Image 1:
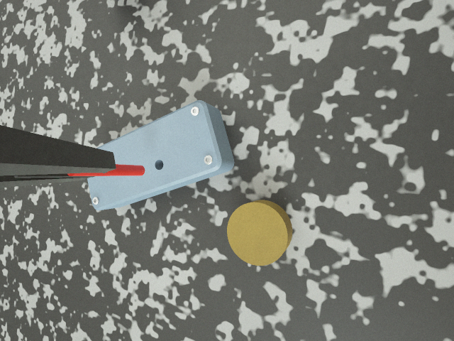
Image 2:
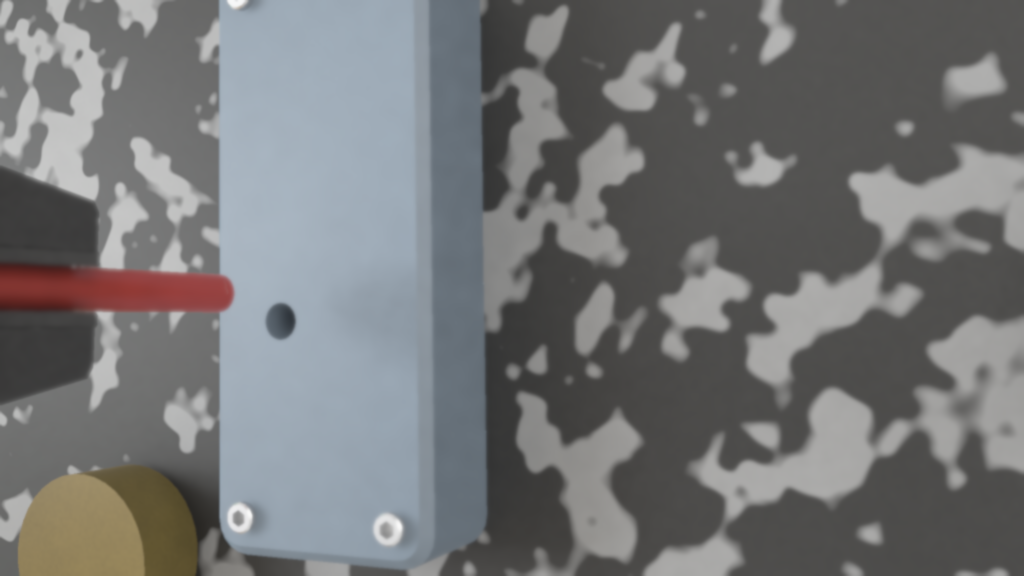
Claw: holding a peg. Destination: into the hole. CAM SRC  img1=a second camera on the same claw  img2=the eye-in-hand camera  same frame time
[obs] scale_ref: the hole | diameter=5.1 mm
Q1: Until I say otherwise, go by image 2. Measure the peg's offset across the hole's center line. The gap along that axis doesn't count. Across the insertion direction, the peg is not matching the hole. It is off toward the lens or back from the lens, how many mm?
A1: Back from the lens, 2.1 mm.

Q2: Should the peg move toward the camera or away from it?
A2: toward

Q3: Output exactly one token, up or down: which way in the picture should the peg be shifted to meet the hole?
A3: down

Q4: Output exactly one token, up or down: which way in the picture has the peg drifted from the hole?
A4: up
